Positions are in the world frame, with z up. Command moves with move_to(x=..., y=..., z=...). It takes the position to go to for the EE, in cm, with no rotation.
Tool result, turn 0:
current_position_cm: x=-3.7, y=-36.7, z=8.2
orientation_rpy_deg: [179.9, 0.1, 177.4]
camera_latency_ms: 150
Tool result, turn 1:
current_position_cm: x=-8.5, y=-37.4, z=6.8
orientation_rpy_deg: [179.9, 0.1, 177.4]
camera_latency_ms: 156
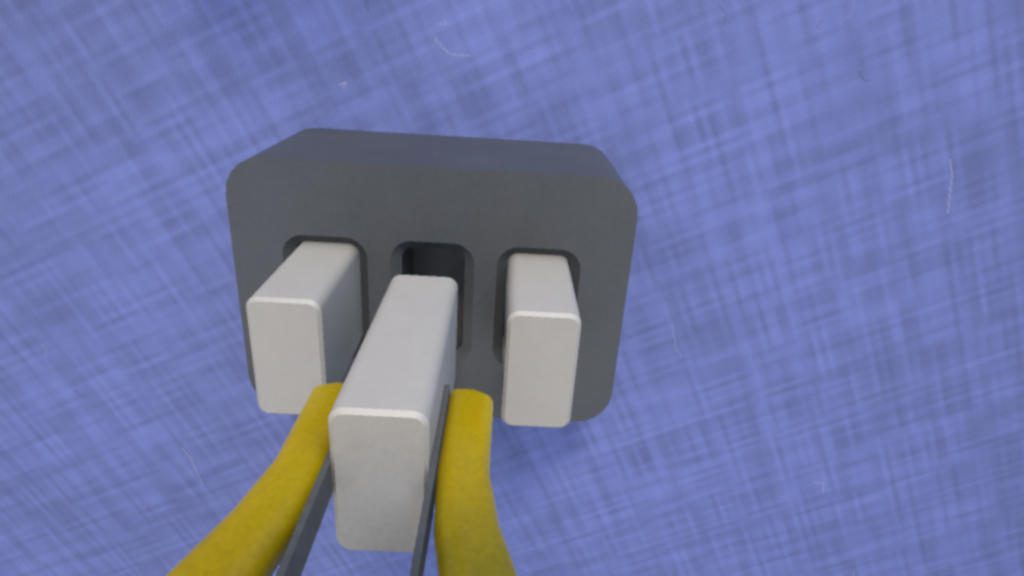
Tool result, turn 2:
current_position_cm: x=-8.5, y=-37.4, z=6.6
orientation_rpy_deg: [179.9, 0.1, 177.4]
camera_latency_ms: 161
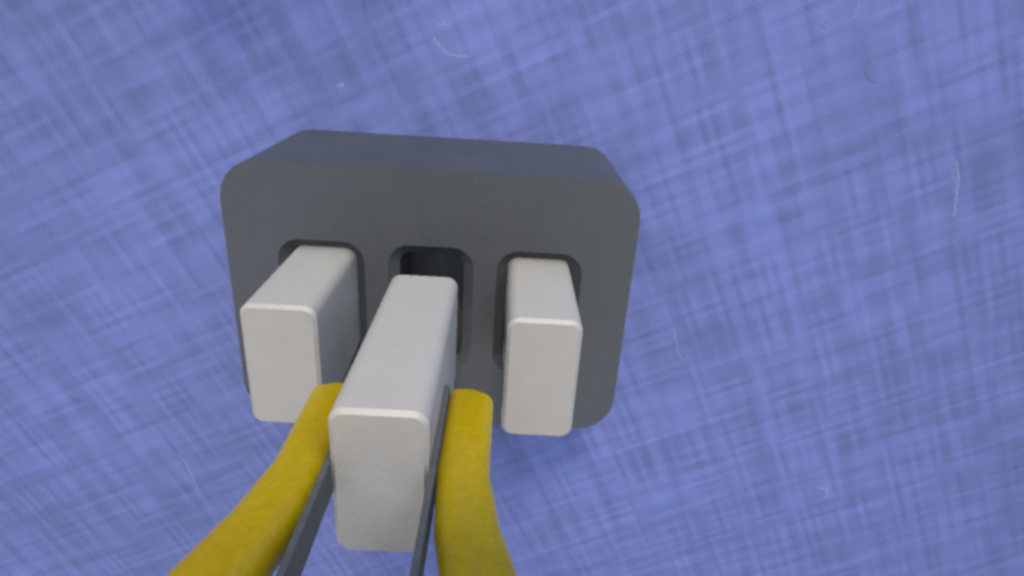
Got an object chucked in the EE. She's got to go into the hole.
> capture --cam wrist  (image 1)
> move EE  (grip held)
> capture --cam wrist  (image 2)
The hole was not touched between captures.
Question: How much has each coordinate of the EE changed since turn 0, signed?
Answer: x=-4.8, y=-0.7, z=-1.6
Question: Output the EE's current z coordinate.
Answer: 6.6 cm
